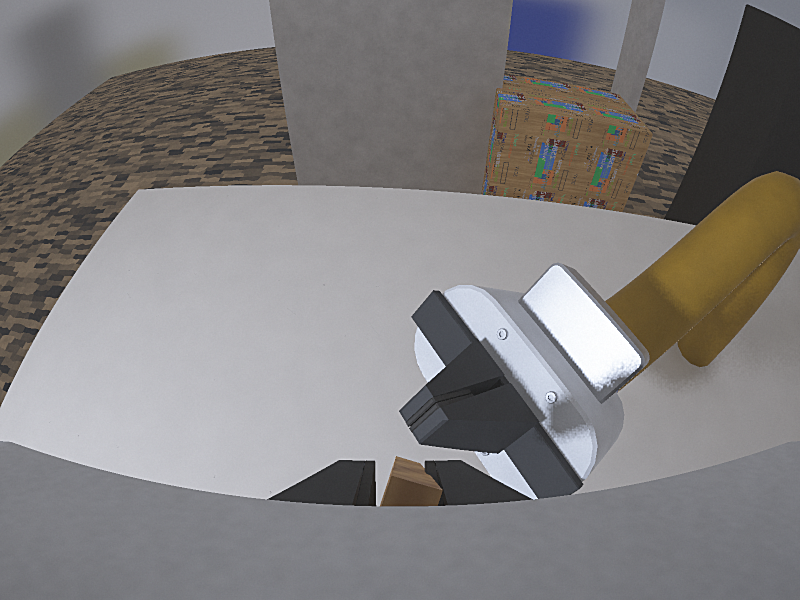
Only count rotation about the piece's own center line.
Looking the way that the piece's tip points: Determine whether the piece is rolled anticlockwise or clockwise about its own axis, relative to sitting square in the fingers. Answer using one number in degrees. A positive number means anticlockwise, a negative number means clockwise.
-17

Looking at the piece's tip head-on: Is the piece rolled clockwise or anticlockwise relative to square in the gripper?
anticlockwise

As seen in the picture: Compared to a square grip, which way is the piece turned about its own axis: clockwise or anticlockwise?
clockwise
